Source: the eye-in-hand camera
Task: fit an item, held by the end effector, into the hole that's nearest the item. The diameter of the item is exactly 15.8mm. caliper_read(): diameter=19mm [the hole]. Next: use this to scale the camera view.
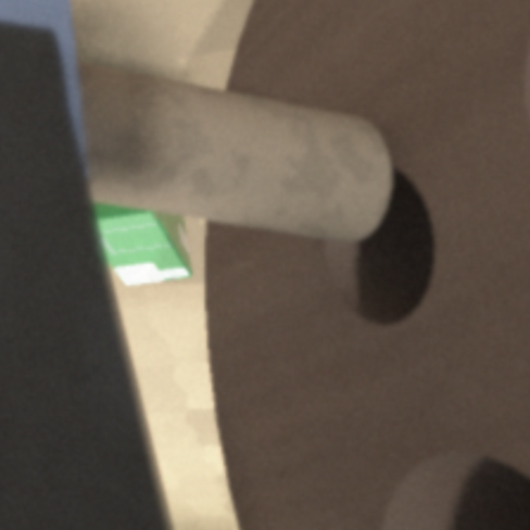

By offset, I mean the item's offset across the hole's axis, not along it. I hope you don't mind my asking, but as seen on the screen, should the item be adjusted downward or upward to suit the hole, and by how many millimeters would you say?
Downward, 7.1 mm
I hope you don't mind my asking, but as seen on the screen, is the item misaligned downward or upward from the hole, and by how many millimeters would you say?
Upward, 7.1 mm
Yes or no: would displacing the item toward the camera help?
Yes
